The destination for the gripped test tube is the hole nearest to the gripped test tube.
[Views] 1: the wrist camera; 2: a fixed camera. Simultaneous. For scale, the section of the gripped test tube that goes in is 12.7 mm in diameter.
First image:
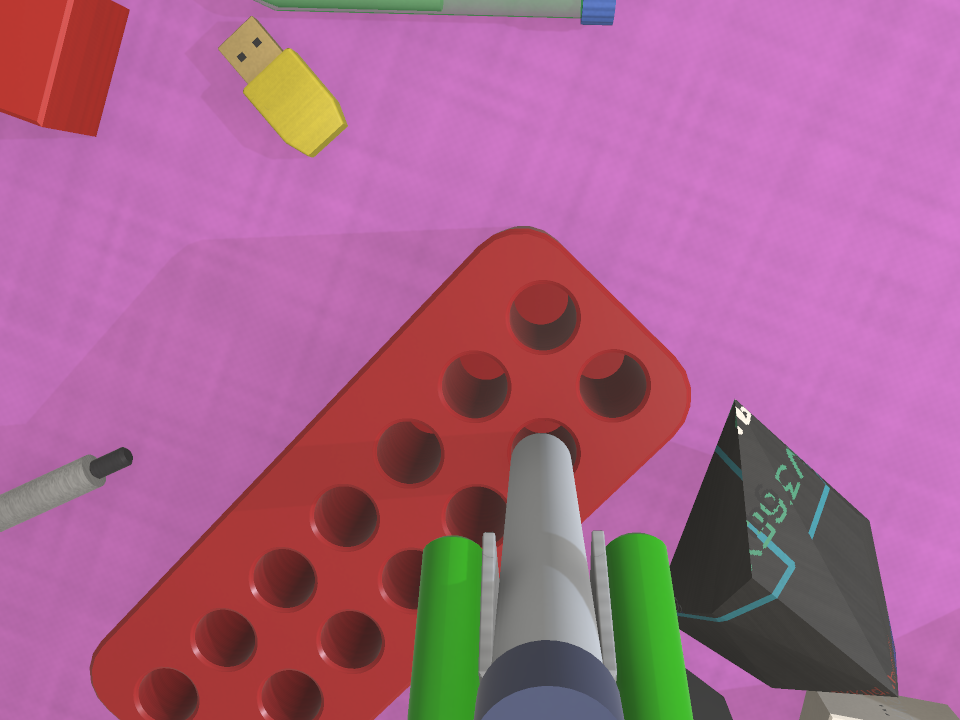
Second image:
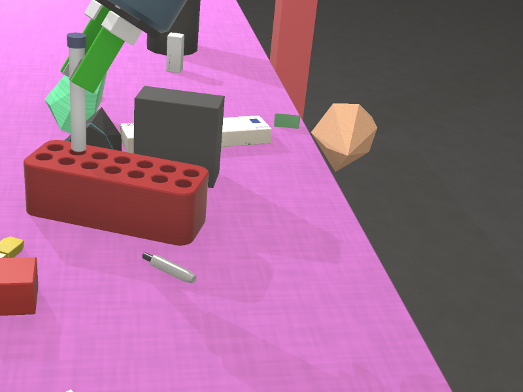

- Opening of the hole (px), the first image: [543, 453]
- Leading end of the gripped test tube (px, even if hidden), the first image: [541, 461]
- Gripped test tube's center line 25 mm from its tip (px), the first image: [542, 500]
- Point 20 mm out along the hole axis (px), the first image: [545, 482]
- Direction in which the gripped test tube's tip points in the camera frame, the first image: [0.06, -0.17, 0.98]
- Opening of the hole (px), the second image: [77, 151]
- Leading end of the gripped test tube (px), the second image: [78, 149]
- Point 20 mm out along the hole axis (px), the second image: [77, 130]
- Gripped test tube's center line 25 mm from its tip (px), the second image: [78, 122]
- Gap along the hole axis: 2 mm
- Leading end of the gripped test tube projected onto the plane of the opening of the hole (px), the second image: [78, 151]
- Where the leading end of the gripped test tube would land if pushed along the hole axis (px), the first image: [540, 458]
